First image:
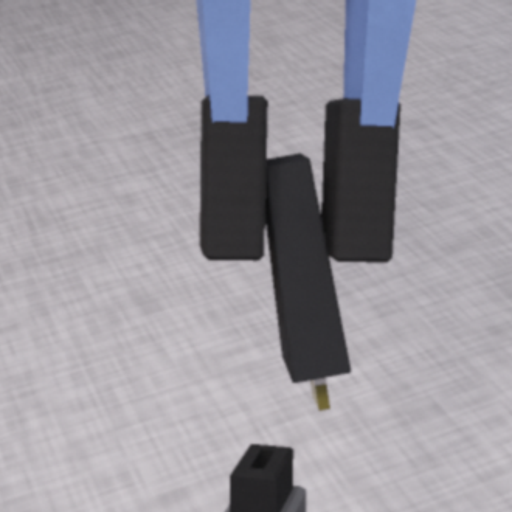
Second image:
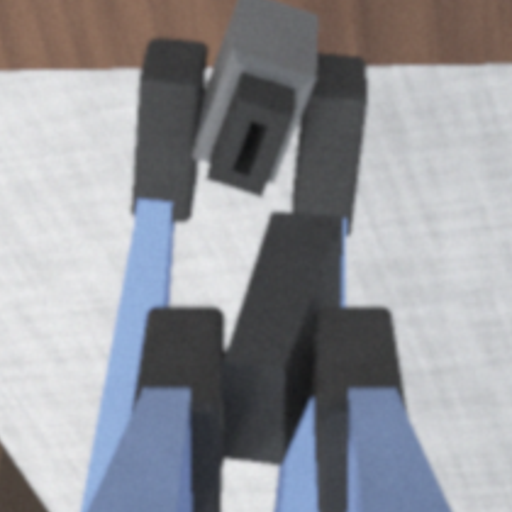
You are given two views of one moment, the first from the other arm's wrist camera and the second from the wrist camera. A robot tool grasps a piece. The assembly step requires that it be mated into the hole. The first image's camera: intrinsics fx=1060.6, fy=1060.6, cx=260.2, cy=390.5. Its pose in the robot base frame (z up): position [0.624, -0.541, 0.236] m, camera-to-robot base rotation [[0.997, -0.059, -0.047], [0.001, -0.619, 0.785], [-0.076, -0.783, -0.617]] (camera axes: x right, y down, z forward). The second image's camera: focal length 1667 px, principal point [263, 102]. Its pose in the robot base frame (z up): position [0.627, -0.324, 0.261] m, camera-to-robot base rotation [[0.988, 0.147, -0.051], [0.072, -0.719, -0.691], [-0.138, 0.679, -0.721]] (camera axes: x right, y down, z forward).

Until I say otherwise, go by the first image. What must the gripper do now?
Swing the piece's tail end 9° right and 2° toward the camera, pivoting on its tip. Turn it 19° clockwise, as seen from its tail end. Shift the piece 7.2 mm left and 5.0 mm away from the camera. Then slide it straight in.
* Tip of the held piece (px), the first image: [321, 403]
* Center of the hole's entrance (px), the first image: [262, 459]
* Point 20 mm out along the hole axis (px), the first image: [261, 306]
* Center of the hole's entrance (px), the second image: [250, 148]
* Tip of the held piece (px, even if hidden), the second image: [314, 249]
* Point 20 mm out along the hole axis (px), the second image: [238, 252]
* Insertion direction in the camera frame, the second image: [0.04, -0.43, 0.90]
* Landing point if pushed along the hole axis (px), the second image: [316, 201]
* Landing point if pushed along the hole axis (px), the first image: [320, 475]
